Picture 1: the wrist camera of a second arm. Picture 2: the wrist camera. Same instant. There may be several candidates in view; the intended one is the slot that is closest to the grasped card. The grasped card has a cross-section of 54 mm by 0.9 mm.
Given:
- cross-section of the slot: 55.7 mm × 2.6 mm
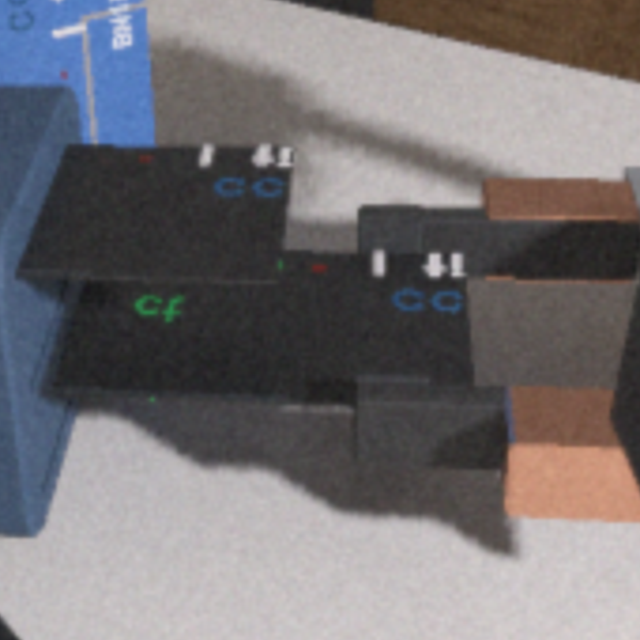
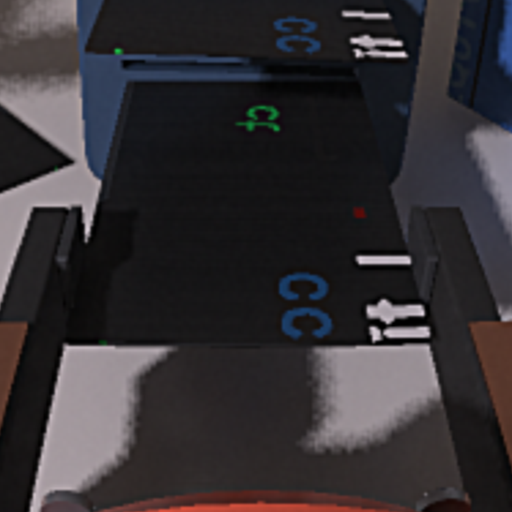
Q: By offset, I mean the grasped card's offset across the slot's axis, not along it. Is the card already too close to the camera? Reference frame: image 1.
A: No

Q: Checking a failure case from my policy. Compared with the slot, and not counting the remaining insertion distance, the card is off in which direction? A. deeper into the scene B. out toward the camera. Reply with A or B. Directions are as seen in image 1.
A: A

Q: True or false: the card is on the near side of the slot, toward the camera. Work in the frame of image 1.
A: False
